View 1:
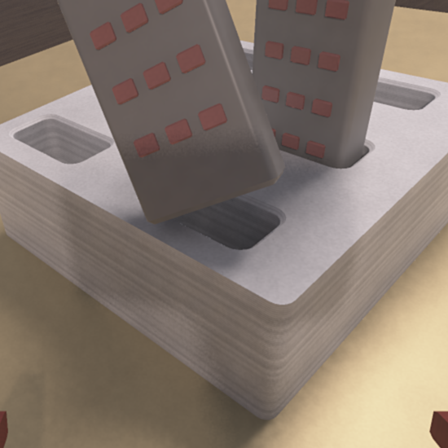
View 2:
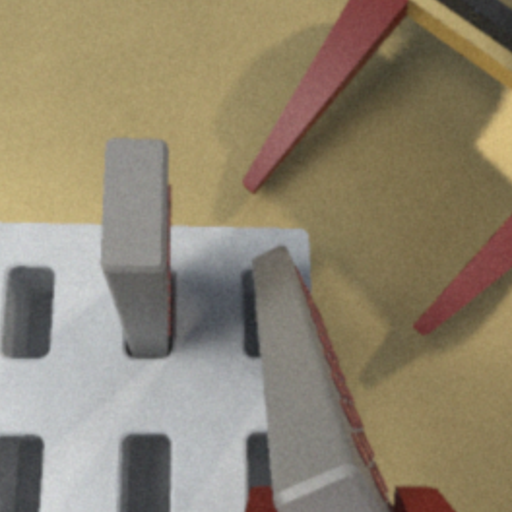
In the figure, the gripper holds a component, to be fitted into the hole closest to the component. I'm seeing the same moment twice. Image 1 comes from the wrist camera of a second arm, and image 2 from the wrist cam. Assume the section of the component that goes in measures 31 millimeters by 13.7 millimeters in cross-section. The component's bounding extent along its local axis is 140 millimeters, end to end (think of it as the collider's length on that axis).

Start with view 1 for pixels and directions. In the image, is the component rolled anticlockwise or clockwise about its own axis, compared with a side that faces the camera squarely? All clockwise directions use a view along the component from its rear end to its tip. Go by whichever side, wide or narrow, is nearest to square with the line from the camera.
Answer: Clockwise
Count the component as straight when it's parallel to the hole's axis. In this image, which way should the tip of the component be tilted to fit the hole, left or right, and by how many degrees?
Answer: Left, 21 degrees
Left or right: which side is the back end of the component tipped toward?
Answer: Left
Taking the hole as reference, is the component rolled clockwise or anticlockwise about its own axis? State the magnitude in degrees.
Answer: 28° anticlockwise
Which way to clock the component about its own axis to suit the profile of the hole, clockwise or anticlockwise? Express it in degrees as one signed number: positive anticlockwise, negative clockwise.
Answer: -28
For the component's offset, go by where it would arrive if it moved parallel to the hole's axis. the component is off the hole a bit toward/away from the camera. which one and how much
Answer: toward, 10 mm
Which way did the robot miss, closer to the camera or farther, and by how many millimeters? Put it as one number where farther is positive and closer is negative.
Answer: -10 mm
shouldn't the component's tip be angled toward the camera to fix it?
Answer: no
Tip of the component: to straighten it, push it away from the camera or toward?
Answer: Away
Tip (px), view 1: [216, 199]
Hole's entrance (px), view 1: [207, 205]
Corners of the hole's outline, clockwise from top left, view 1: [134, 196], [179, 169], [287, 215], [243, 250]
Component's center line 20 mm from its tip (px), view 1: [184, 114]
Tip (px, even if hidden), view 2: [285, 286]
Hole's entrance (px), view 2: [266, 312]
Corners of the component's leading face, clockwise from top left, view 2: [254, 260], [282, 246], [315, 312], [288, 325]
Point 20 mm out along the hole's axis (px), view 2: [275, 298]
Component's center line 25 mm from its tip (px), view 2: [291, 309]
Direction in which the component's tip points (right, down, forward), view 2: [0.00, -0.29, 0.96]
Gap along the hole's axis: 8 mm
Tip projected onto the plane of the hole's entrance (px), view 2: [281, 292]
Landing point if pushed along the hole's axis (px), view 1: [216, 228]
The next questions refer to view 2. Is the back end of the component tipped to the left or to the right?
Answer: left
